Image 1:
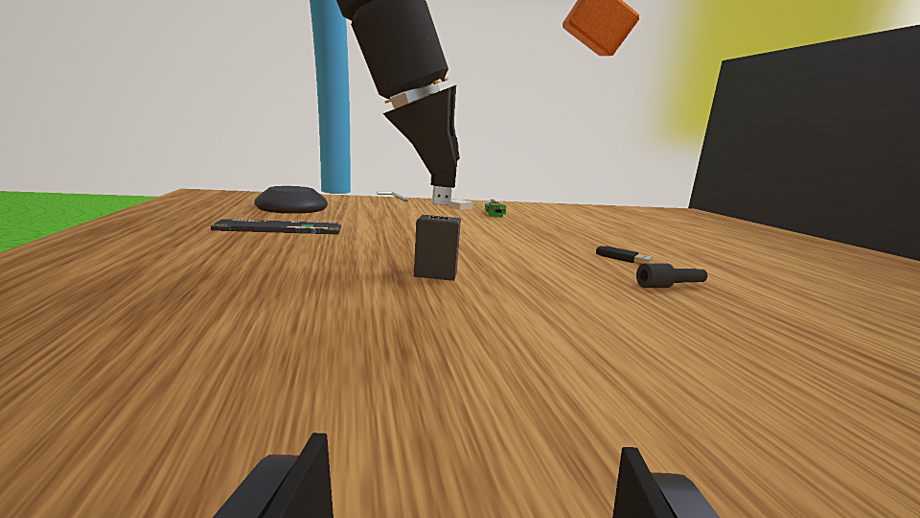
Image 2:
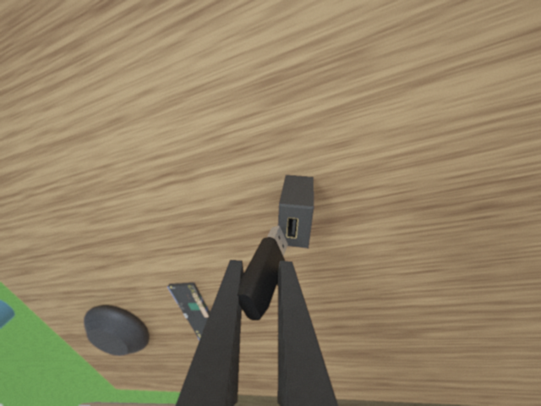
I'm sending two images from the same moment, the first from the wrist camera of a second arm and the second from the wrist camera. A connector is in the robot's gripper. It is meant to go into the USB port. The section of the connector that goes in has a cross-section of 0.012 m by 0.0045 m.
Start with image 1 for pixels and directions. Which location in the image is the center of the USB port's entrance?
(439, 217)
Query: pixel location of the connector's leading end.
(441, 204)
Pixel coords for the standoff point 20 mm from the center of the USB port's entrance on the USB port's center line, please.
(441, 187)
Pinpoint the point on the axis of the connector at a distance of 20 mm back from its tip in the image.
(443, 174)
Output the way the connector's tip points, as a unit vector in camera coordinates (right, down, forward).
[-0.09, 0.98, 0.15]
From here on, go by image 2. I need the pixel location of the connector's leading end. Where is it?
(280, 235)
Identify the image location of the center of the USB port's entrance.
(292, 228)
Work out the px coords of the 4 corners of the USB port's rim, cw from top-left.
(288, 217), (297, 218), (295, 237), (286, 236)
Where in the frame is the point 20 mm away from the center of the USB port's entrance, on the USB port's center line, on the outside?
(289, 252)
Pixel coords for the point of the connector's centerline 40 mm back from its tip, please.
(253, 297)
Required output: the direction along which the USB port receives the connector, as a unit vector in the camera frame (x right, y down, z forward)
[0.17, -0.48, 0.86]
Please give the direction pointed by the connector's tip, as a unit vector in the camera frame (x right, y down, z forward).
[0.31, -0.46, 0.83]
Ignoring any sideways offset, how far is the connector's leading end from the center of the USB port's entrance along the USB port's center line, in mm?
8.0 mm
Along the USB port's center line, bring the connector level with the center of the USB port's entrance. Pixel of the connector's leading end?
(281, 227)
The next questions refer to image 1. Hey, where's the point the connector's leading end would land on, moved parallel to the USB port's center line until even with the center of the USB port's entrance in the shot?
(440, 216)
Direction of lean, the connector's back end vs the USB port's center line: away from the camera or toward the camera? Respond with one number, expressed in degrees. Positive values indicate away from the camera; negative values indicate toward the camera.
+8
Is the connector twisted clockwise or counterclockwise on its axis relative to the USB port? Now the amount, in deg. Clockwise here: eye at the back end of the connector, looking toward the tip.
counterclockwise, 25 deg
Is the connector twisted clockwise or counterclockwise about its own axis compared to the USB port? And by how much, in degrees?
counterclockwise, 25 deg
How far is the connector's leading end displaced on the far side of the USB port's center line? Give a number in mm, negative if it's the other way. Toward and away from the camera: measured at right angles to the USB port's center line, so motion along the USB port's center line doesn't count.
+5.6
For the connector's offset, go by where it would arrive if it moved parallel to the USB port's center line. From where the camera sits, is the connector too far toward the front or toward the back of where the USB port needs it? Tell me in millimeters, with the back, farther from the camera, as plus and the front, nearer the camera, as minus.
+5.6 mm
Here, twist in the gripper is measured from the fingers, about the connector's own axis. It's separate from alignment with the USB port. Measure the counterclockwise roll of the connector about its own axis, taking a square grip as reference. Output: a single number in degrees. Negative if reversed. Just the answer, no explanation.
+26
